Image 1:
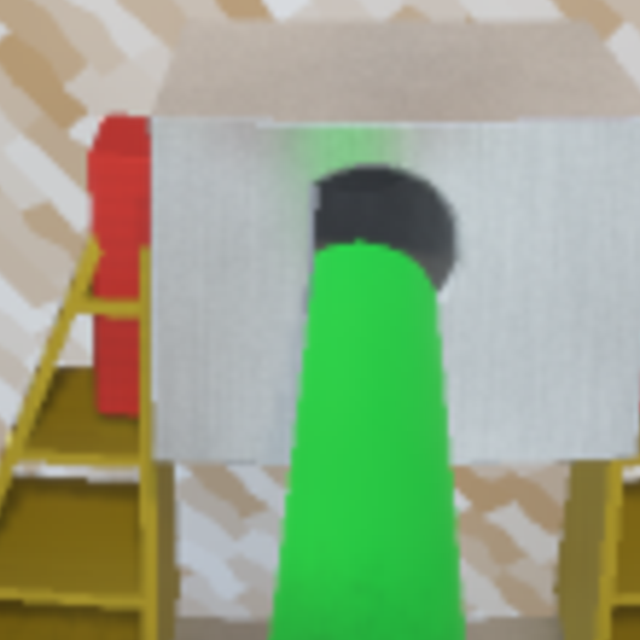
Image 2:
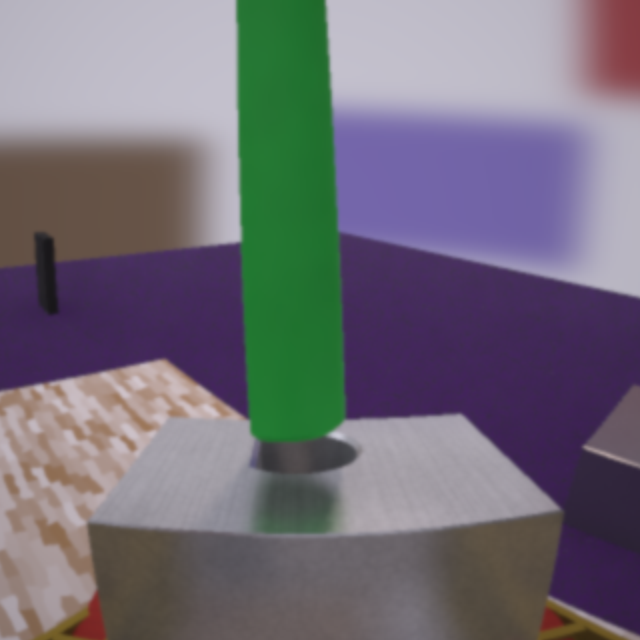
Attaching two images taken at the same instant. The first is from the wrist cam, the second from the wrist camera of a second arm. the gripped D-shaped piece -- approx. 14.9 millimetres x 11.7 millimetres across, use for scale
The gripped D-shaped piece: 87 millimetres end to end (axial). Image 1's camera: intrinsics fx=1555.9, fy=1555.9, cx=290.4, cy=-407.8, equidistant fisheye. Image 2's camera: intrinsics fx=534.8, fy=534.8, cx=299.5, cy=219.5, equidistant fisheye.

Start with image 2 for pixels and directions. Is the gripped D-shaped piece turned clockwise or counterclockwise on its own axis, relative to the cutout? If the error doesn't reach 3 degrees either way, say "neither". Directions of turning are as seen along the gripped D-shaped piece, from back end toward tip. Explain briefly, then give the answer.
Across its tip, its midline runs from [250, 426] to [325, 423]
Matched to the cutout, that would run from [250, 426] to [325, 423]
So it's rolled about 0°
=> neither
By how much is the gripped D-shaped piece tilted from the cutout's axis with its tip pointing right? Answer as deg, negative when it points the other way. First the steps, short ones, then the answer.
Tip at [287, 425]
50 mm back along its center line: [273, 46]
If it were straight, that would be at [288, 46]
The difference has a component of 15.2 px left
At about 7.47 px/mm, that's 15.2 / 7.47 = 2.0 mm
Its back end leans asin(2.0 / 50) = 2° that way, so its tip points right
=> +2
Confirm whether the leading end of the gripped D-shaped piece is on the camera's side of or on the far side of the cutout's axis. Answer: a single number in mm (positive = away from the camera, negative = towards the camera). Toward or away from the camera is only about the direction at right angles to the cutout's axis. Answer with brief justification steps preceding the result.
Image 2: tip at [287, 425], cutout at [296, 448]
Image 1: tip at [359, 310], cutout at [369, 251]
Let g be the gap along the axis, d the offset away from image 2's camera, and s the offset to the right in image 2
s ≈ -1.1 mm
In image 2 it looks 3.1 mm out along the axis: 0.93 g + 0.36 d = 3.1
In image 1 it looks 5.7 mm out along the axis: 0.37 g - 0.92 d + 0.09 s = 5.7
Solving: g = 5.0 mm, d = -4.3 mm
=> -4.3
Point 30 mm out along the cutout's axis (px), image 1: [382, 385]
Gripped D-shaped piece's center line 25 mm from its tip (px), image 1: [354, 431]
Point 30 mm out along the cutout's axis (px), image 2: [296, 234]
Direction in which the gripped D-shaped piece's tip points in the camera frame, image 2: [0.04, 1.00, -0.06]
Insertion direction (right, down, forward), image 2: [0.00, 1.00, -0.06]
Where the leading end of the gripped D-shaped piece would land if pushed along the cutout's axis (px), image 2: [287, 459]
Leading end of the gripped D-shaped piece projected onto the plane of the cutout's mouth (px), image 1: [357, 290]
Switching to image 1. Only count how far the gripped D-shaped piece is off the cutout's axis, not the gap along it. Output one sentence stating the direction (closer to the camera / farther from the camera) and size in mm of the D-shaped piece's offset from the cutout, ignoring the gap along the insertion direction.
The D-shaped piece is 4.2 mm farther from the camera.
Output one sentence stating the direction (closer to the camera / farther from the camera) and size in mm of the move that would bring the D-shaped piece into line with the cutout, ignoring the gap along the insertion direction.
Move it 4.2 mm closer to the camera.
